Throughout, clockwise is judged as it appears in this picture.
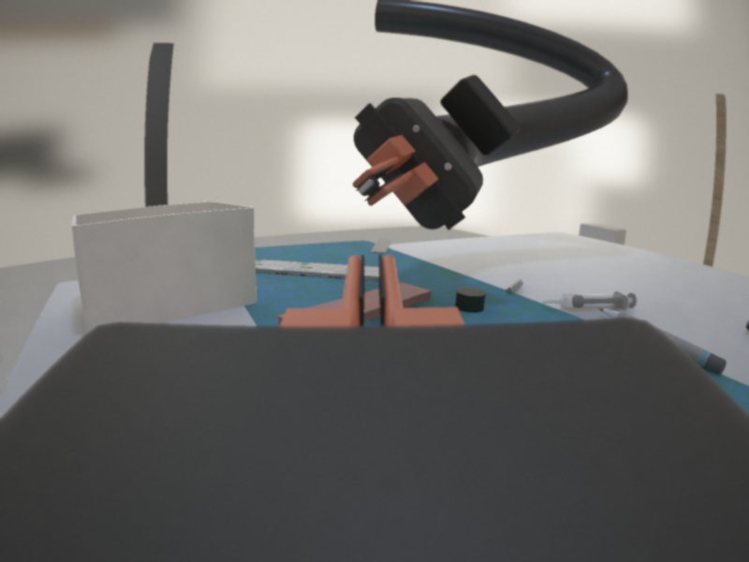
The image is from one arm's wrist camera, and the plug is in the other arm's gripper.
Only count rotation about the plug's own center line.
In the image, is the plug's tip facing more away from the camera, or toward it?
Toward
